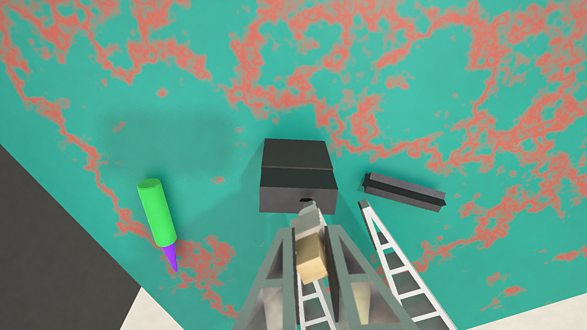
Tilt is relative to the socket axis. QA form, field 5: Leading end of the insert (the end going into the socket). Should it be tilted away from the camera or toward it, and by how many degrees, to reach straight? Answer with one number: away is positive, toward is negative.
-17°
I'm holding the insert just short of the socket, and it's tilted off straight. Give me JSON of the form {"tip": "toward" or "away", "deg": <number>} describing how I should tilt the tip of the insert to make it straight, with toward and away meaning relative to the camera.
{"tip": "toward", "deg": 17}
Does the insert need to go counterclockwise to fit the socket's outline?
No
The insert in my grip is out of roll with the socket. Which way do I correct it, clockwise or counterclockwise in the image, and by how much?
Clockwise, by 28°.
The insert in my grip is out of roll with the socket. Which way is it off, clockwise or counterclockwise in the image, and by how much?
Counterclockwise, by 28°.
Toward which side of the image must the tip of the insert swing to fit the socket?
Left
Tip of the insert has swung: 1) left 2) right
2
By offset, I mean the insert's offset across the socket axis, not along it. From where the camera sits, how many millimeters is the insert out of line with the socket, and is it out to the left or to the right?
1 mm, to the right
